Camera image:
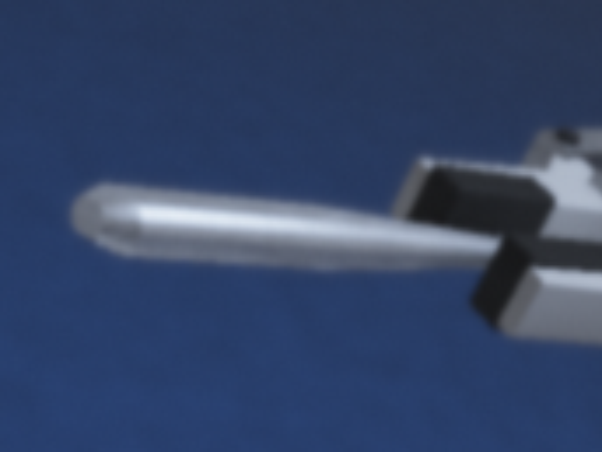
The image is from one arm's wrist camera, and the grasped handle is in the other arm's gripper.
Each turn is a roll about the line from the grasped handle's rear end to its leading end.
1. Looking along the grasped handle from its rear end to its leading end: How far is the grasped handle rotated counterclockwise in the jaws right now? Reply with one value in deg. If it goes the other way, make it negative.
-19
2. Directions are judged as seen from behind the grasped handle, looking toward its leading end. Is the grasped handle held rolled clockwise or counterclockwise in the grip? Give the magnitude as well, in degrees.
19 deg clockwise
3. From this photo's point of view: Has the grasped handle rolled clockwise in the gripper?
No
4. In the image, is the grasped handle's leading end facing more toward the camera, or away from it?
Toward
